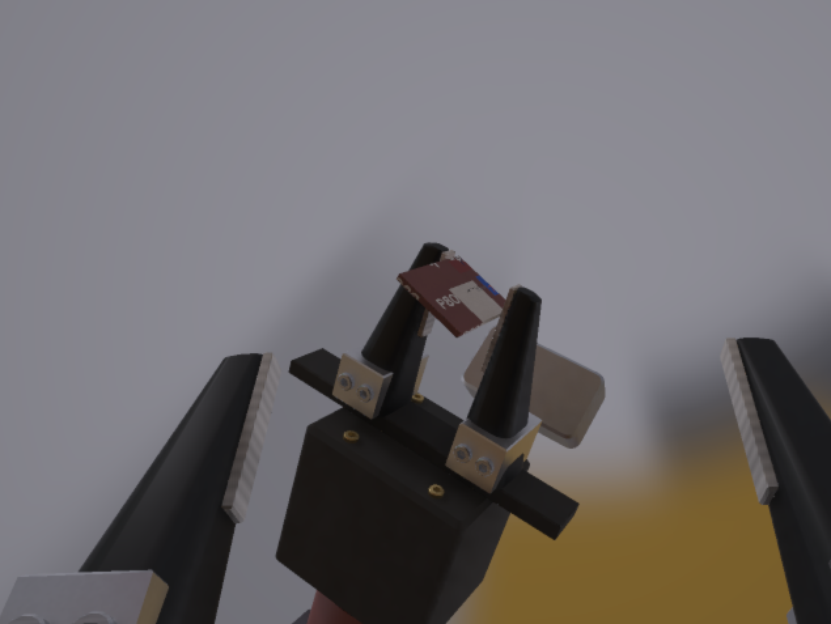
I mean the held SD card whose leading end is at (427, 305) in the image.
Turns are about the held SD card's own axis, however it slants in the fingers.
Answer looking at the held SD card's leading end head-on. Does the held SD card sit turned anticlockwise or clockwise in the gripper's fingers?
clockwise
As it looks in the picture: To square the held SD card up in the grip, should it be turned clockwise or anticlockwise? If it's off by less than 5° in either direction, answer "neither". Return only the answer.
anticlockwise
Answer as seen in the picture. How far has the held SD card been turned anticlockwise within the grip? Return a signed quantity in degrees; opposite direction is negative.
-16.7
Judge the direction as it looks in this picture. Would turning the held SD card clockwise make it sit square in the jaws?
no
